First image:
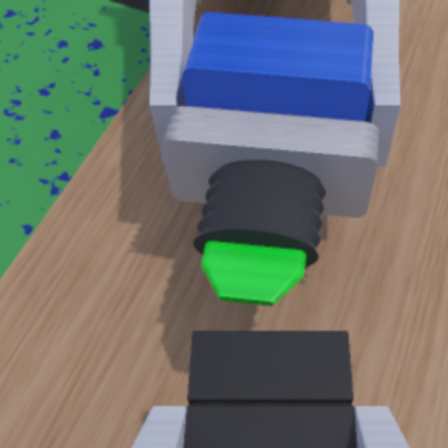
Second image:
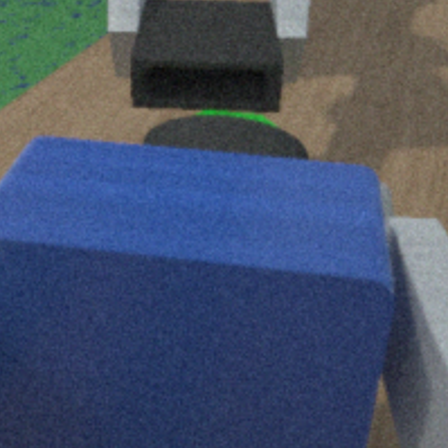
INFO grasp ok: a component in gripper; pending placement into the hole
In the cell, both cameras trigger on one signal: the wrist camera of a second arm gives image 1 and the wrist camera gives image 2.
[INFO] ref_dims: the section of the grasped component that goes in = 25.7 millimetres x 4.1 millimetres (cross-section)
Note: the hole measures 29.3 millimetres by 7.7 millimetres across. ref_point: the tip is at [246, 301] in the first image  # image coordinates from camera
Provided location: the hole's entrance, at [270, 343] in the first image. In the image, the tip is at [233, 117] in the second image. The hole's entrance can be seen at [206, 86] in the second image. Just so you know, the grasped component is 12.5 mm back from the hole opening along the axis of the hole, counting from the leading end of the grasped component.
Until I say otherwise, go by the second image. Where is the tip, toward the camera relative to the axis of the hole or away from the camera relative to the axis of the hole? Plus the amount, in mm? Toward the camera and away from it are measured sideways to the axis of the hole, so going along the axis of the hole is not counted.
Away, 1.7 mm
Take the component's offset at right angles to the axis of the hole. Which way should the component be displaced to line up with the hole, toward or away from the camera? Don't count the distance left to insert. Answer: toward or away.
toward
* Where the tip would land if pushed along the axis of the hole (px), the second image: [231, 92]
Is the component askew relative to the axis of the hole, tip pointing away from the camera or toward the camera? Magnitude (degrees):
Away, 1°
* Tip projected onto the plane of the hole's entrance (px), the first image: [245, 346]
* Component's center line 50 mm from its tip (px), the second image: [199, 257]
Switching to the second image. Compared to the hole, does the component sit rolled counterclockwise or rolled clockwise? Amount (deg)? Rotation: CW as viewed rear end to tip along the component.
0°
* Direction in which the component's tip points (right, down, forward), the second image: [0.14, -0.48, 0.87]
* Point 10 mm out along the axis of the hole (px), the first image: [270, 306]
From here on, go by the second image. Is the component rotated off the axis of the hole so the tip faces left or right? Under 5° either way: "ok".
Right
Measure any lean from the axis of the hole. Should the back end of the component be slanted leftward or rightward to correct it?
It should be slanted rightward.
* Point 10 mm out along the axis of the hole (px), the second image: [206, 105]
